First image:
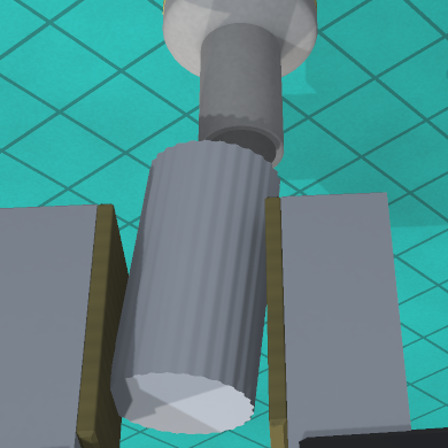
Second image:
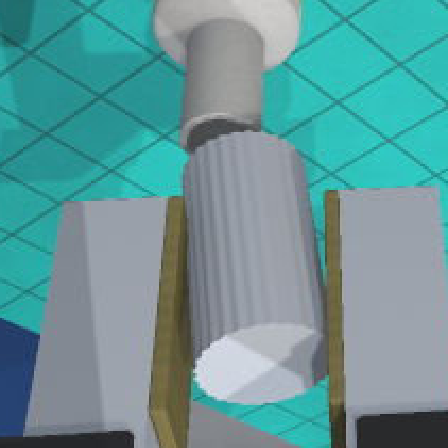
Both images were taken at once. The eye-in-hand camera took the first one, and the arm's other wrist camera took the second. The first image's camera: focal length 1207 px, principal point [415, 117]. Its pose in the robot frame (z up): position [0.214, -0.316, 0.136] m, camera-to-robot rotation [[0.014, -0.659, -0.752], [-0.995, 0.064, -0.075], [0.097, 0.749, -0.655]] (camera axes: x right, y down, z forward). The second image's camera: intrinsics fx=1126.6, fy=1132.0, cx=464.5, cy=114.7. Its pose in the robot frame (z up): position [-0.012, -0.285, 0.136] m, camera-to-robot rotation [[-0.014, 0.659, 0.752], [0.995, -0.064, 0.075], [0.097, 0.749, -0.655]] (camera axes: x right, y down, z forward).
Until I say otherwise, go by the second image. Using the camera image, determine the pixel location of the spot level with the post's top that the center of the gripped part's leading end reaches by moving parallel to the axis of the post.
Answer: [245, 145]
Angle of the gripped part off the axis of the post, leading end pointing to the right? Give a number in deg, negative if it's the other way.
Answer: -6.3
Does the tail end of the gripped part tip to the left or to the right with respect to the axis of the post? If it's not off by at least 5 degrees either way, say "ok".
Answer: Right
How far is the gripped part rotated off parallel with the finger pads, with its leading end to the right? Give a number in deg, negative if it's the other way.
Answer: -6.9
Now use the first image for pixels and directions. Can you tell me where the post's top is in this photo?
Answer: [241, 152]
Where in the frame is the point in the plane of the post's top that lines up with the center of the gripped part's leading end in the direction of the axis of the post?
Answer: [215, 148]
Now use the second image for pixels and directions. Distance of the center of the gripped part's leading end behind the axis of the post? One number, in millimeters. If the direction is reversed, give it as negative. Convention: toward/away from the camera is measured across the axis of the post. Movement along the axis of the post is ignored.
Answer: 0.7
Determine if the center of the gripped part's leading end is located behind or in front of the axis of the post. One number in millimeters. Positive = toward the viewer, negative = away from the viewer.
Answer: -0.7
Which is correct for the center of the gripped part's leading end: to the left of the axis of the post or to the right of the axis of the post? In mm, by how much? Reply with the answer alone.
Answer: Right, 3.1 mm
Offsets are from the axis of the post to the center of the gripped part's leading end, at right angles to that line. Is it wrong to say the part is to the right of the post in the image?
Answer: No
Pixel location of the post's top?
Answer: [220, 141]
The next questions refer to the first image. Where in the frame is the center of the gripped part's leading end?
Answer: [215, 178]
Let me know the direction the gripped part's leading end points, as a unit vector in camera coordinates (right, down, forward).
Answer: [0.03, -0.79, 0.61]
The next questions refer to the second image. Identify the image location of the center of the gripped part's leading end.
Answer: [243, 174]
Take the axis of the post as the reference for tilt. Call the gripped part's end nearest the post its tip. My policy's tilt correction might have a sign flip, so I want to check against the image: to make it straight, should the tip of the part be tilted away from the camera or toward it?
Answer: The tip should be tilted toward the camera.
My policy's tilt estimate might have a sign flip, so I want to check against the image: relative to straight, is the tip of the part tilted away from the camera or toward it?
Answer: The tip is tilted away from the camera.
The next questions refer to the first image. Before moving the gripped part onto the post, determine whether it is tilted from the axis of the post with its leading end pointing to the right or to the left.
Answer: Right
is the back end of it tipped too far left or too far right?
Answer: left
